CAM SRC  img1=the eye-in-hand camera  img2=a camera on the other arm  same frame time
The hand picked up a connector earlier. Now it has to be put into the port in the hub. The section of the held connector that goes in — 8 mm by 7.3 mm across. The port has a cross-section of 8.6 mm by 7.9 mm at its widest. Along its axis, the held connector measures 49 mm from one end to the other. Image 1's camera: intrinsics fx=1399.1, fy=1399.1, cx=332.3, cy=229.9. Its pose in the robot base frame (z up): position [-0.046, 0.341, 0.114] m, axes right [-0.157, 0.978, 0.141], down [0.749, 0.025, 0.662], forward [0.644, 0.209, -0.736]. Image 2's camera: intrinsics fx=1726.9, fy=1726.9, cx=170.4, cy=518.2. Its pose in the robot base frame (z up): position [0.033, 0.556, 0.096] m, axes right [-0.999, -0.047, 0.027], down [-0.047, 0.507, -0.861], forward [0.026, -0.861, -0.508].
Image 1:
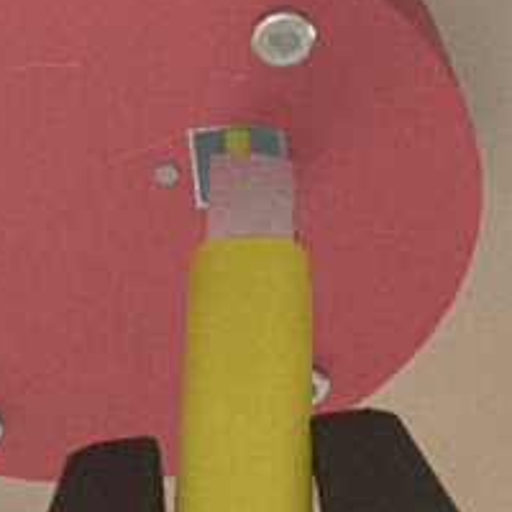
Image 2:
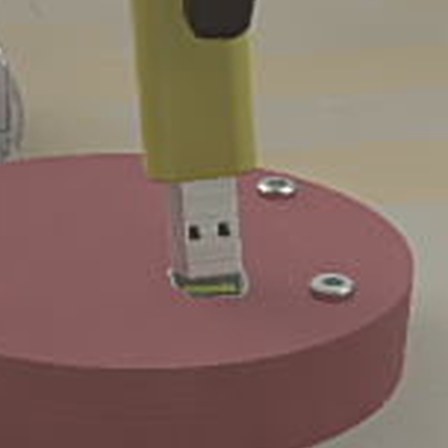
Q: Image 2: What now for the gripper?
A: Tilt the connector's tail end 6 degrees right and 6 degrees toward the camera, pivoting on its tip. Move the connector 1 mm away from the camera. Then push it straight in.
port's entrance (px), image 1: x=239, y=164
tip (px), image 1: x=254, y=182
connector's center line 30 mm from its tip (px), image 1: x=247, y=458
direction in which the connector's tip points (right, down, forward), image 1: [-0.02, -0.74, 0.68]
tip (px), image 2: x=207, y=269
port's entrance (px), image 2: x=210, y=282
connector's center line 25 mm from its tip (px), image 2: x=191, y=59
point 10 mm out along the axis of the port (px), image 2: x=213, y=204
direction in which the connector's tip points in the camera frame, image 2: [0.08, 0.91, 0.41]
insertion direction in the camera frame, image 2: [-0.03, 0.86, 0.51]
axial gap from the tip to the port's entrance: 2 mm
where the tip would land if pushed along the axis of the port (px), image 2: x=207, y=286
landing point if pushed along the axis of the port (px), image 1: x=252, y=167

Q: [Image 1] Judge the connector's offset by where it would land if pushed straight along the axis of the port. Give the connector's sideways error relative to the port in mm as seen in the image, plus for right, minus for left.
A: +1 mm

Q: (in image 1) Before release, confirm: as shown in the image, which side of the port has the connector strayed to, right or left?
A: Right
